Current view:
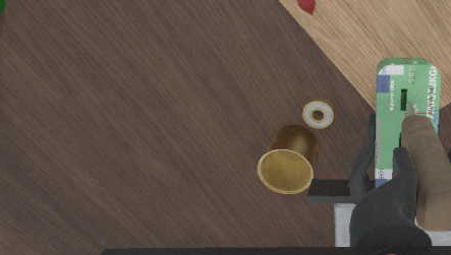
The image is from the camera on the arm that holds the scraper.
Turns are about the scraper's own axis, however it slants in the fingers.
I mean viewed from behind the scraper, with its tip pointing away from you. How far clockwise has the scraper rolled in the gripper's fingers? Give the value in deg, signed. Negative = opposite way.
0
